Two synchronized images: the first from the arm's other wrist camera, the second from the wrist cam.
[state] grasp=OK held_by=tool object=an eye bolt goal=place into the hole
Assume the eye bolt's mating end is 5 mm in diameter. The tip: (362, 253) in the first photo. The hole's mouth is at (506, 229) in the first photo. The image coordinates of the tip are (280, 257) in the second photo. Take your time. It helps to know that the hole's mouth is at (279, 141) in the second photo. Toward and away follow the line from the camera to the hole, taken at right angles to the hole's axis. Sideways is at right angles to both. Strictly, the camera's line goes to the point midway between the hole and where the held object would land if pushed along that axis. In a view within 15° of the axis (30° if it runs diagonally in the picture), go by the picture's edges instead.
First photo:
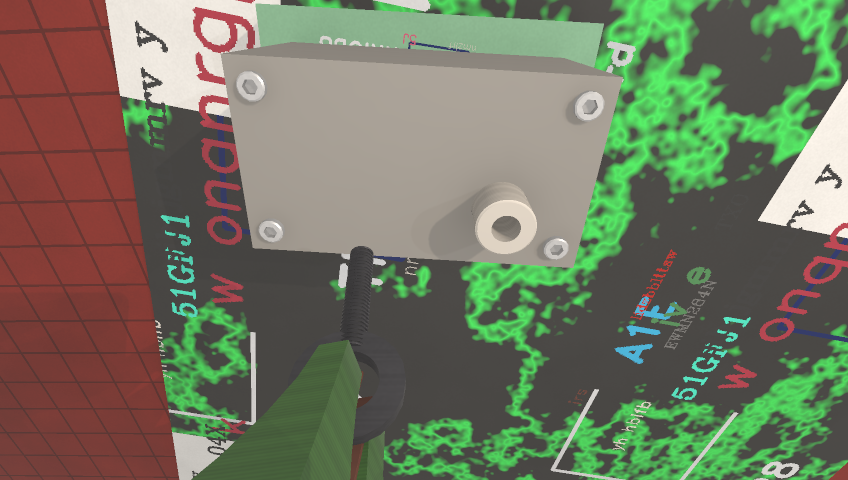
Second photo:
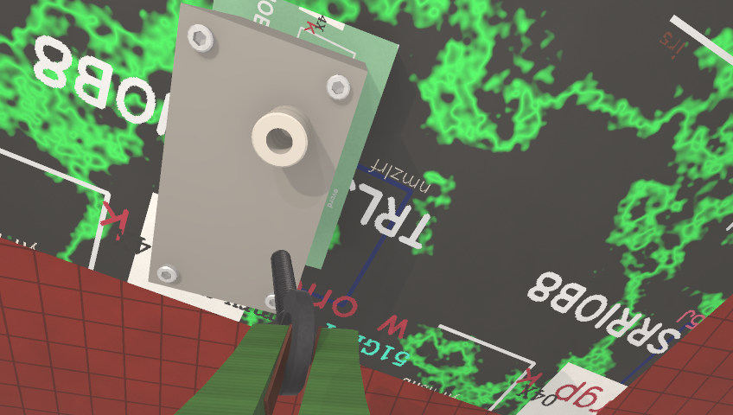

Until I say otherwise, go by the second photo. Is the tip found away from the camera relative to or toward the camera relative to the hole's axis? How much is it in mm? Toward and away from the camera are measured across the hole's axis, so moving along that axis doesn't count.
Away, 27.3 mm
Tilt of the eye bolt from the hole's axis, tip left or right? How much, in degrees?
Left, 14°
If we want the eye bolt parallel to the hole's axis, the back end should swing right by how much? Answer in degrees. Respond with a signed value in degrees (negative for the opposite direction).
-14
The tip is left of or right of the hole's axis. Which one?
Right
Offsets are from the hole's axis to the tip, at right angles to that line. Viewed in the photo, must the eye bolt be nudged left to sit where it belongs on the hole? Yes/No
Yes
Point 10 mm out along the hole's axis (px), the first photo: (513, 254)
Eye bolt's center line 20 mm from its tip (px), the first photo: (353, 335)
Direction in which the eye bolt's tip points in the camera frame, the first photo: [-0.03, -0.69, 0.73]
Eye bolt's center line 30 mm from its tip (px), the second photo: (293, 344)
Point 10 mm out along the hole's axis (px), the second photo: (269, 153)
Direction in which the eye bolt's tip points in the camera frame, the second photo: [-0.29, -0.41, 0.87]
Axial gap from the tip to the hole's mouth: 0.8 mm
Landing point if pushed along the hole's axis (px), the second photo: (281, 256)
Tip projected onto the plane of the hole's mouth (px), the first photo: (362, 251)
